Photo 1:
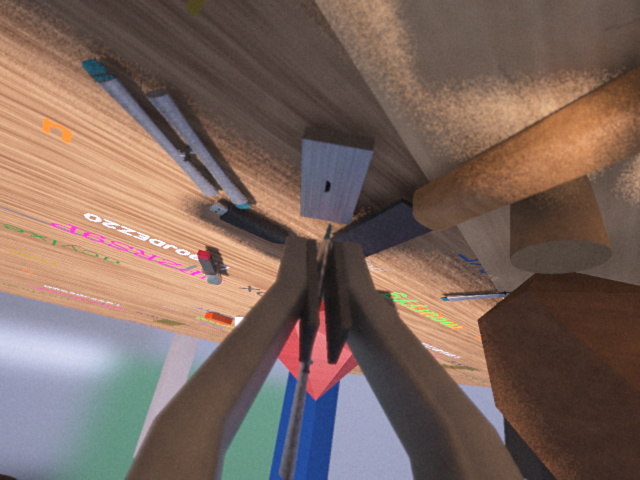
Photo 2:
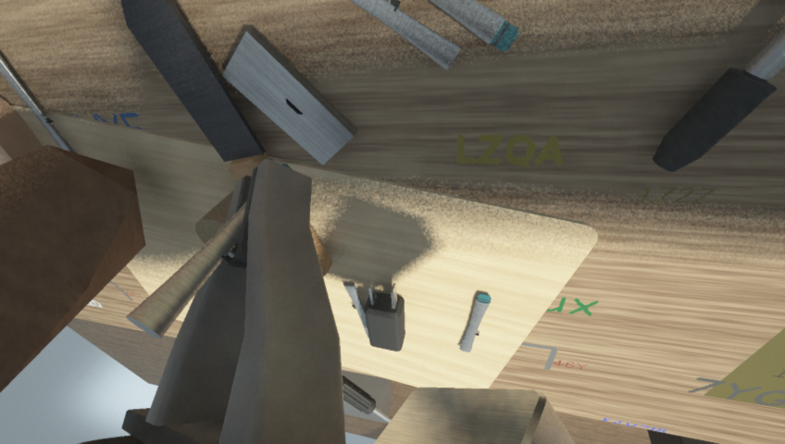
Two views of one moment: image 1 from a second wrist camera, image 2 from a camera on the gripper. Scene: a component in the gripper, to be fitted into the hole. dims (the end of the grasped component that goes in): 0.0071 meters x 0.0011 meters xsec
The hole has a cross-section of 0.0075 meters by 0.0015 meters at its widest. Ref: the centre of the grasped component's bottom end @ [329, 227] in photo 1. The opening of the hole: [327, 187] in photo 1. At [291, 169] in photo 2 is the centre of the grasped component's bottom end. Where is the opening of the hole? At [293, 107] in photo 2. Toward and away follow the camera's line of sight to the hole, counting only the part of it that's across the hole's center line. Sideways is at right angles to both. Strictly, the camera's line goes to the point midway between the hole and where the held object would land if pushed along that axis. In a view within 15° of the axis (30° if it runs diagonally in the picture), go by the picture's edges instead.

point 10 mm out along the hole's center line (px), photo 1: [323, 210]
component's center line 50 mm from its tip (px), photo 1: [297, 409]
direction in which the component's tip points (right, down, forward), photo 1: [0.16, -0.92, 0.36]
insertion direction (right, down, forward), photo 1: [0.16, -0.90, 0.41]
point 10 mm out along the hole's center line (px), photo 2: [281, 119]
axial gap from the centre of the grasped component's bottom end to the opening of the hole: 23.2 mm
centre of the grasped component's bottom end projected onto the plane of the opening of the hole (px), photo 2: [317, 137]
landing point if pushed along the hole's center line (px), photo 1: [339, 165]

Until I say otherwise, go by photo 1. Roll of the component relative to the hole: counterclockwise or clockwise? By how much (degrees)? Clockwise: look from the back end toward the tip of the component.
clockwise, 5.1 degrees

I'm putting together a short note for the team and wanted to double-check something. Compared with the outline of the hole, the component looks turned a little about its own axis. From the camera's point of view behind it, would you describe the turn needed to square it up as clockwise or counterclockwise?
Counterclockwise

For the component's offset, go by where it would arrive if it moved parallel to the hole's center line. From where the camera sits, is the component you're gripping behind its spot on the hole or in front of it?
In front

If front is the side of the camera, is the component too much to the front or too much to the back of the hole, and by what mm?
Too much to the front, 13.7 mm.

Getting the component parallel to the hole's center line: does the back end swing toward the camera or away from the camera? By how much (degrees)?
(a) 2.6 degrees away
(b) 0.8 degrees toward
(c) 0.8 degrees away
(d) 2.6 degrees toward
d

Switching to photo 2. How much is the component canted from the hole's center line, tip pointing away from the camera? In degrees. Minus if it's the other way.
0.2
